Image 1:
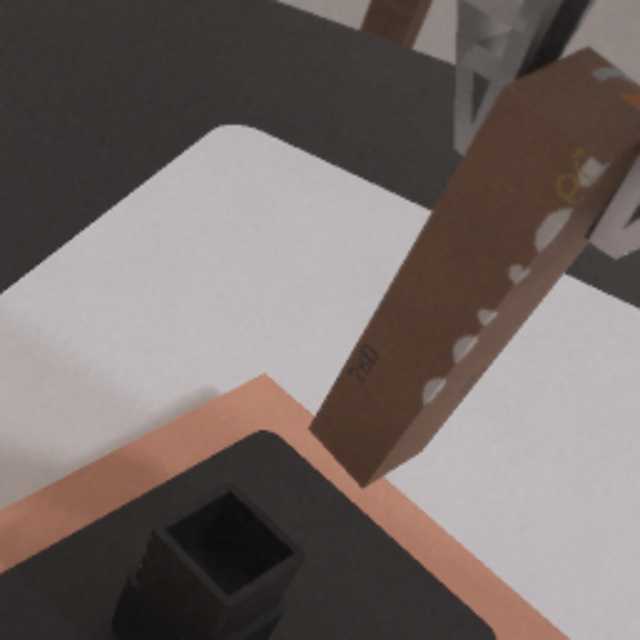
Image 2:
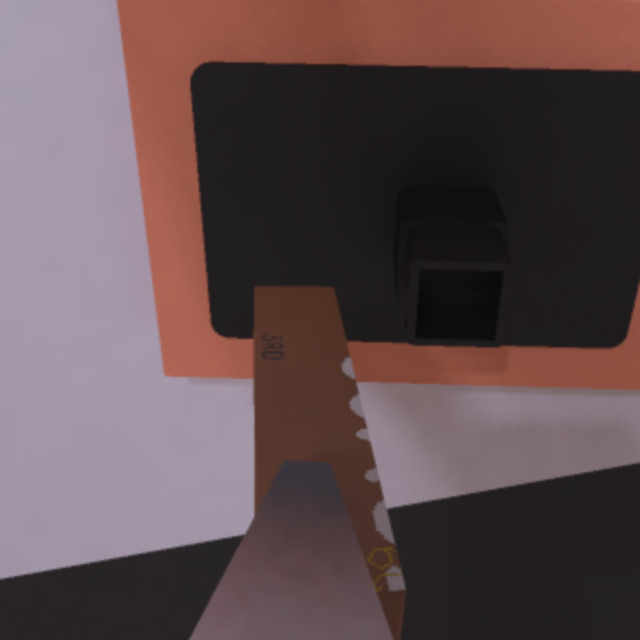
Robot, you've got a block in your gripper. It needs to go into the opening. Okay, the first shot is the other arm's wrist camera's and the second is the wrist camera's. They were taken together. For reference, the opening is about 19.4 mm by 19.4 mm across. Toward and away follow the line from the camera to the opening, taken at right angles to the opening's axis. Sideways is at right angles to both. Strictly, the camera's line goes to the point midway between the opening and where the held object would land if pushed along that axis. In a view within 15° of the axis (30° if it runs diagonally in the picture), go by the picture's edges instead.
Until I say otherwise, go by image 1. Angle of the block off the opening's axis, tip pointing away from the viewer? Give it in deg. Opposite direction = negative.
10

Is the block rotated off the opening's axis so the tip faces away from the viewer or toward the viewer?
Away

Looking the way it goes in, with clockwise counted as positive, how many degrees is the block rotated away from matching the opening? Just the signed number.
+3

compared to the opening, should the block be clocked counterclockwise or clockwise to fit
counterclockwise

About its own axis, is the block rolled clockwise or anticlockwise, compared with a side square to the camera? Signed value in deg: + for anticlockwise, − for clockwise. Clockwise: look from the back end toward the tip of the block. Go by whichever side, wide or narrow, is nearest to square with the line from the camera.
-20

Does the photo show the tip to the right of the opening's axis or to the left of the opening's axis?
Right

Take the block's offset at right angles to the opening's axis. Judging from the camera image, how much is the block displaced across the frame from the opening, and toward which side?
15.0 mm toward the right

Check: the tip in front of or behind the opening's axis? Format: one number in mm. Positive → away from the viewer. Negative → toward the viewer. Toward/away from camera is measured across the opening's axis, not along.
35.3

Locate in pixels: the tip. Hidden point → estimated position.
(363, 441)

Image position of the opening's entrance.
(229, 541)

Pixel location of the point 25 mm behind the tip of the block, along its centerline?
(410, 372)

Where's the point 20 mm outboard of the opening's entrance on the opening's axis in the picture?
(258, 479)

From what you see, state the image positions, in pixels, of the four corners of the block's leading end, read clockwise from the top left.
(309, 430), (365, 397), (418, 452), (361, 488)

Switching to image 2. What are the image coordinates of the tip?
(292, 321)

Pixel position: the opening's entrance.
(458, 305)

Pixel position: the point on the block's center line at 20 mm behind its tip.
(297, 366)

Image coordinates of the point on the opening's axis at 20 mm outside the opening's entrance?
(467, 355)

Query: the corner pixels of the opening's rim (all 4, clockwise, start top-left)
(419, 268), (504, 270), (495, 340), (414, 338)

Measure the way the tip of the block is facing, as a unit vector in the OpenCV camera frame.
[-0.11, -0.39, 0.92]

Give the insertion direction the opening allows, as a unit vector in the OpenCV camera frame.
[0.03, -0.48, 0.88]

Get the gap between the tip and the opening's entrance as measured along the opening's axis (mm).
8.4

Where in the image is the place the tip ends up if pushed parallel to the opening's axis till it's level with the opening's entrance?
(296, 301)

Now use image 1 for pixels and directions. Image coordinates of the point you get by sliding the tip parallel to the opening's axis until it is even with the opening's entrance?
(349, 466)
